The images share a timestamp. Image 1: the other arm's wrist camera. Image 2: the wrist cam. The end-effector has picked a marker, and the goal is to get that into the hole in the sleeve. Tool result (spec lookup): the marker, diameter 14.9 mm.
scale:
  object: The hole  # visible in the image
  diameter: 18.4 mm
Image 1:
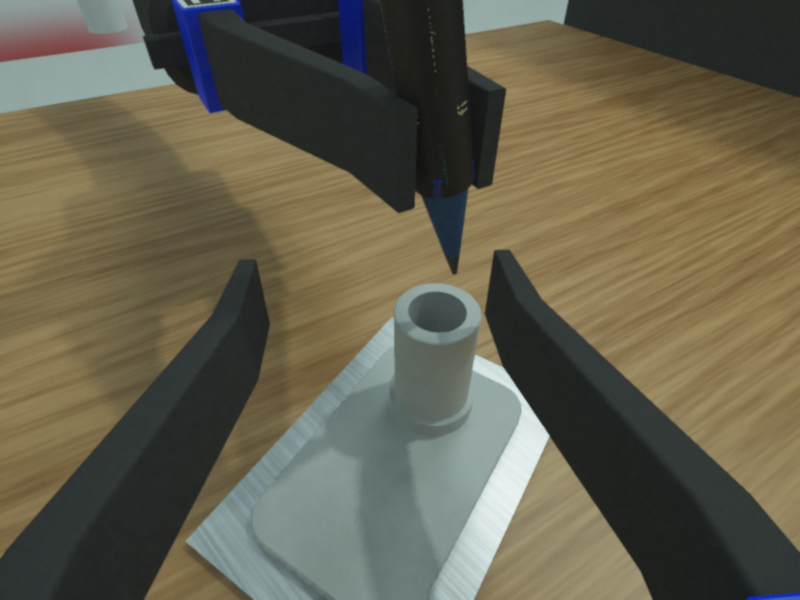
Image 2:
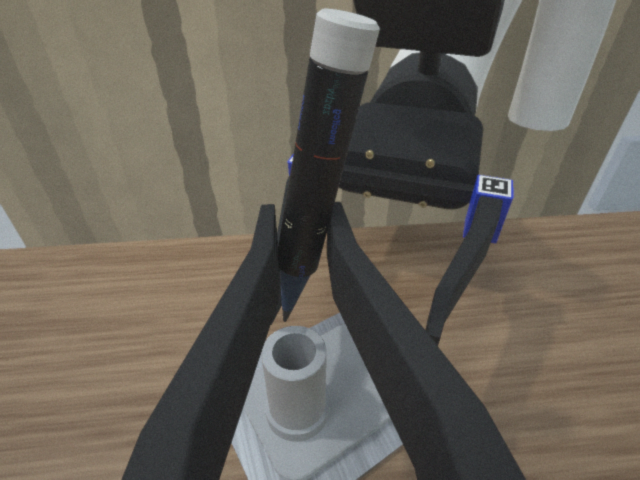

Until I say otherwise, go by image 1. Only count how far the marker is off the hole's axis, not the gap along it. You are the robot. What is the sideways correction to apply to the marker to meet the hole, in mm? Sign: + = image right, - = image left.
-4.0 mm

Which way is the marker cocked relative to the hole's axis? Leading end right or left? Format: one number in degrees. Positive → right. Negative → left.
9

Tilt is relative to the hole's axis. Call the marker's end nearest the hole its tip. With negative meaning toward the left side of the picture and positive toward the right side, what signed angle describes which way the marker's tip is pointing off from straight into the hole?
+9°

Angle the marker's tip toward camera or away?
toward
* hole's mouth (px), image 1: [437, 311]
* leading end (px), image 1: [454, 273]
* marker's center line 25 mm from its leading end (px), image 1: [445, 201]
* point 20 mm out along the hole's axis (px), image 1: [441, 260]
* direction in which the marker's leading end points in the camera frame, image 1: [0.17, 0.67, 0.73]
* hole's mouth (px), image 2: [294, 350]
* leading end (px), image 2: [284, 320]
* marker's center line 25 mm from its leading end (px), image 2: [294, 275]
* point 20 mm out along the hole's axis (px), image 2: [292, 319]
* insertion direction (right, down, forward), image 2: [0.00, 0.79, 0.62]
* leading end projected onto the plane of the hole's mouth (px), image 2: [286, 345]
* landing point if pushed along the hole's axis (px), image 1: [450, 313]
